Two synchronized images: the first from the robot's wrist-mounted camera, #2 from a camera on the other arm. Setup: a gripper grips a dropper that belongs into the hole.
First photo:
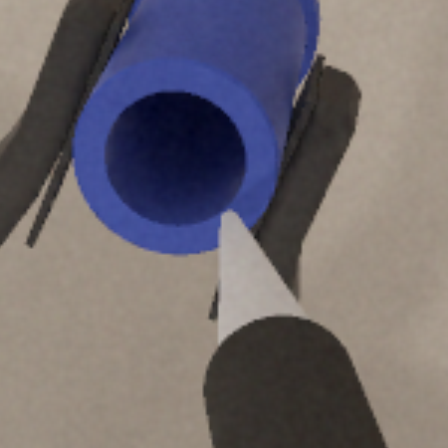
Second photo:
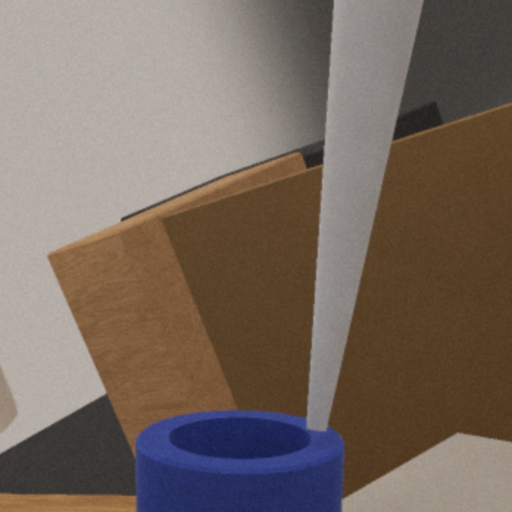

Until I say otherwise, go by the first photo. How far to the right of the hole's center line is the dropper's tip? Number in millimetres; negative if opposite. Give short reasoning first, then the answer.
Tip at (229, 220), hole at (175, 159)
Gap along the axis ≈ 2.0 mm
Pushed straight in, it lands at (231, 214)
Its miss has a component of 69.8 px to the right
Scale that way ≈ 9.26 px/mm
Offset = 69.8 / 9.26 = 7.5 mm
Answer: 7.5

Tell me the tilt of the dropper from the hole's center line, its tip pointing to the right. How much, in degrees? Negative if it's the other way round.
-8

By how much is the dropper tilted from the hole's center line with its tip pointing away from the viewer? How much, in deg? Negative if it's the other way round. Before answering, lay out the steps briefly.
Tip at (229, 220)
50 mm back along its center line: (274, 370)
If it were straight, that would be at (178, 416)
The difference has a component of 68.1 px toward the viewer
At about 10.67 px/mm, that's 68.1 / 10.67 = 6.4 mm
Its rear end leans asin(6.4 / 50) = 7° that way, so its tip points away from the viewer
Answer: 7

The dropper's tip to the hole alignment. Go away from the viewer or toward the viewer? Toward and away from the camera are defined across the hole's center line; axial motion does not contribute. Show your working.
The first photo: tip at (229, 220), hole at (175, 159)
The second photo: tip at (316, 429), hole at (240, 436)
Let g be the gap along the axis, d the offset away from the first photo's camera, and s the offset to the right in the first photo
s ≈ 7.5 mm
In the first photo it looks 4.1 mm out along the axis: 0.33 g + 0.94 d - 0.05 s = 4.1
In the second photo it looks 0.9 mm out along the axis: 0.96 g - 0.29 d + 0.03 s = 0.9
Solving: g = 1.9 mm, d = 4.1 mm
Answer: Toward
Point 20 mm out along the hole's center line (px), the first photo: (152, 221)
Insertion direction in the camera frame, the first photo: [0.02, -0.36, 0.93]
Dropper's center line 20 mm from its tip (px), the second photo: (344, 237)
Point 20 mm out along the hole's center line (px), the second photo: (242, 250)
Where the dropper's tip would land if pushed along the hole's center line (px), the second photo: (315, 447)

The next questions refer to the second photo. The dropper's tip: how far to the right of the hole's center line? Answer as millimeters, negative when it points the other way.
8.0

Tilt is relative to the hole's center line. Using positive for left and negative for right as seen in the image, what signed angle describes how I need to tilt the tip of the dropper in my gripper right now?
-7°

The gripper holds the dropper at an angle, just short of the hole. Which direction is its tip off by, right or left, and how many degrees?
Left, 7 degrees
